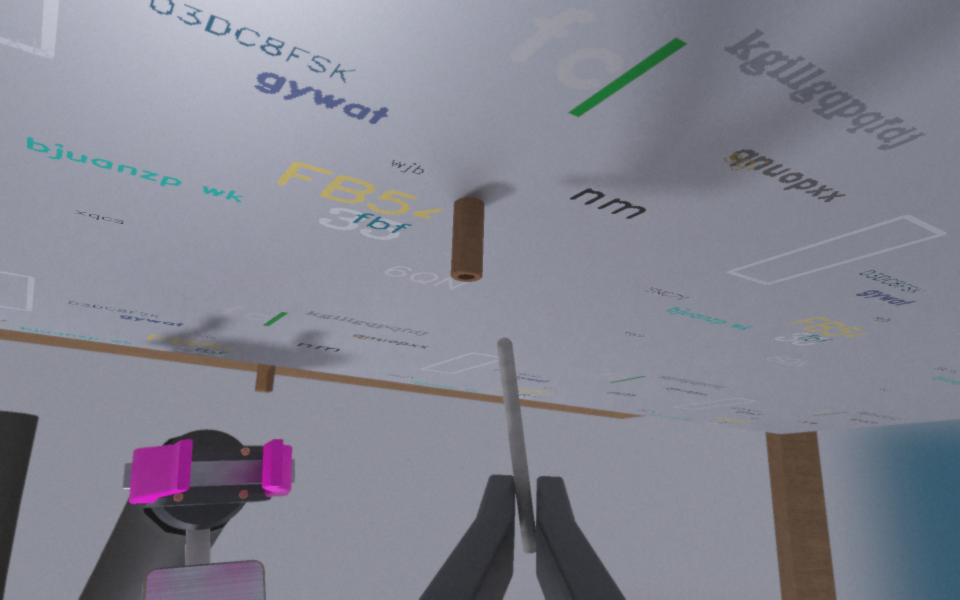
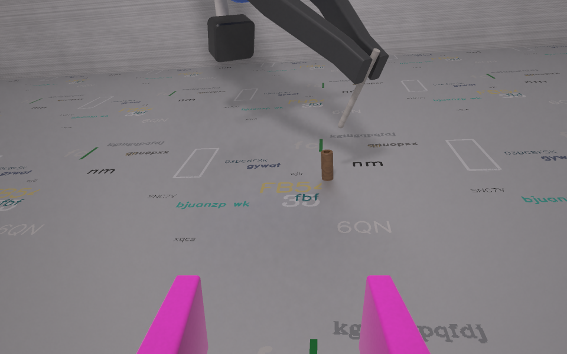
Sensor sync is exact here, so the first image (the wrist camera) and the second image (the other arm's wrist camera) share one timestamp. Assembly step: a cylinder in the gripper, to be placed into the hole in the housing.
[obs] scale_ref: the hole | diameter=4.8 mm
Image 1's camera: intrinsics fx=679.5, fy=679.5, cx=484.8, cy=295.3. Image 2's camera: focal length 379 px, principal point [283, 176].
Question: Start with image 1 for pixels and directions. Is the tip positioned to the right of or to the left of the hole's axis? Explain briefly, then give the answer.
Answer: Tip at [503, 337], hole at [466, 277]
Gap along the axis ≈ 16.3 mm
Pushed straight in, it lands at [504, 280]
Its miss has a component of 38.3 px right
Scale that way ≈ 3.65 px/mm
Offset = 38.3 / 3.65 = 10.5 mm
Answer: right
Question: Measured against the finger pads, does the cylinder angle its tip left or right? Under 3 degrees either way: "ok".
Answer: left
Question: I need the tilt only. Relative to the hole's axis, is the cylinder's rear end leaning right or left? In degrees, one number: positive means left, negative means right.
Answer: -9
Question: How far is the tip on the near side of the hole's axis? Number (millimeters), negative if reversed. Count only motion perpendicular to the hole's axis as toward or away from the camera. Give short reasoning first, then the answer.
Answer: Image 1: tip at [503, 337], hole at [466, 277]
Image 2: tip at [339, 127], hole at [326, 151]
Let g be the gap along the axis, d the offset away from image 1's camera, and s the offset to the right in image 1
s ≈ 10.5 mm
In image 1 it looks 15.8 mm out along the axis: 0.95 g + 0.33 d - 0.01 s = 15.8
In image 2 it looks 16.8 mm out along the axis: 0.92 g - 0.33 d + 0.21 s = 16.8
Solving: g = 16.3 mm, d = 1.2 mm
Answer: -1.2
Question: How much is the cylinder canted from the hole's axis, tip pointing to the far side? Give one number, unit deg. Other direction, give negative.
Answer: -26
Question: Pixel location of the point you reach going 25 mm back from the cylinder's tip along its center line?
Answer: [514, 426]
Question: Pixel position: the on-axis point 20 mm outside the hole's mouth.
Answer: [463, 348]
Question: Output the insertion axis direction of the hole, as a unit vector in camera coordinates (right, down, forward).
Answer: [0.03, -0.95, 0.30]
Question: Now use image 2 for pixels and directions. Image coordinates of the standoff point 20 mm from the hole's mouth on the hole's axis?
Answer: [326, 125]
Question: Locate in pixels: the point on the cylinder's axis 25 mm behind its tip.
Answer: [353, 99]
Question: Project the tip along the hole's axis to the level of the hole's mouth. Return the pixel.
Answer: [339, 148]
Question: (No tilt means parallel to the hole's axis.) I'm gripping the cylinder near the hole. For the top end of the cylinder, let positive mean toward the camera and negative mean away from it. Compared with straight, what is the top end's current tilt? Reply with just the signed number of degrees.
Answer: 17
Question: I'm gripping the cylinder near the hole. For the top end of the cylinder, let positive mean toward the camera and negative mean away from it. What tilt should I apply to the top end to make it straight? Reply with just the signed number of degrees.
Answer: -17
